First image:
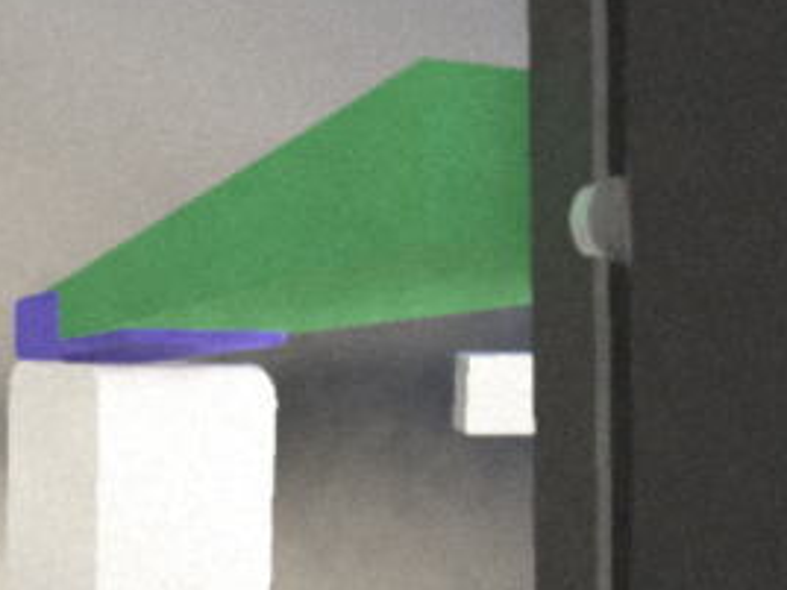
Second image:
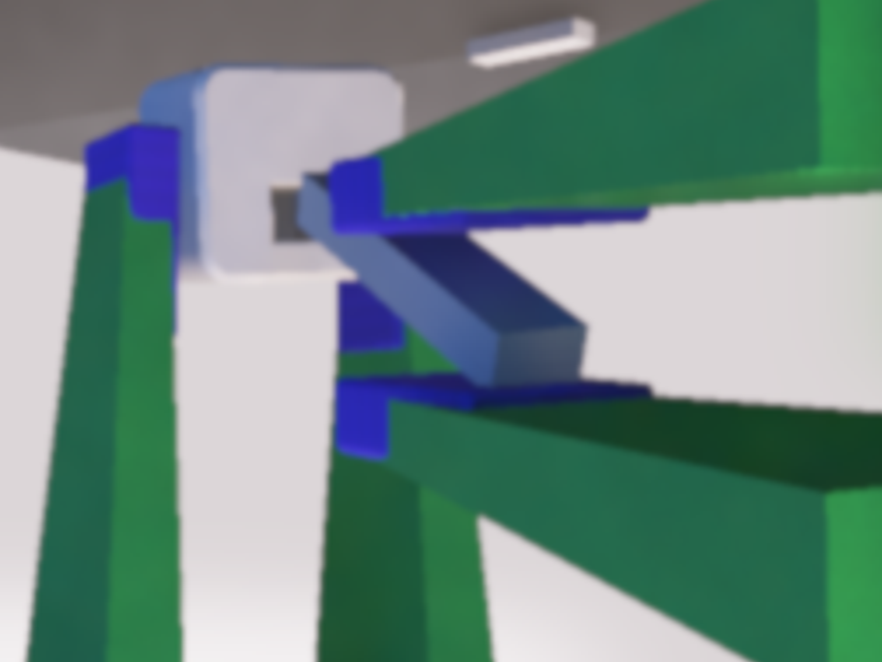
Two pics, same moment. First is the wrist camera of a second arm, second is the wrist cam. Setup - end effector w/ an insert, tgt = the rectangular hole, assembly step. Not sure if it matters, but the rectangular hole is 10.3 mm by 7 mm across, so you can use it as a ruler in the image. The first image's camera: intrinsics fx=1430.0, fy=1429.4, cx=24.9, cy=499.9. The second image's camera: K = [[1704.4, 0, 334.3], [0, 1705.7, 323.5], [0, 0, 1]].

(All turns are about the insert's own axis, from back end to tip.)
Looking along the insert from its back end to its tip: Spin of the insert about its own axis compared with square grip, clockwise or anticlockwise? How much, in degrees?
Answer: anticlockwise, 3°
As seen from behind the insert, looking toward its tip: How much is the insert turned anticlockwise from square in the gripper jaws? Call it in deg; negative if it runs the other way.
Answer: 3
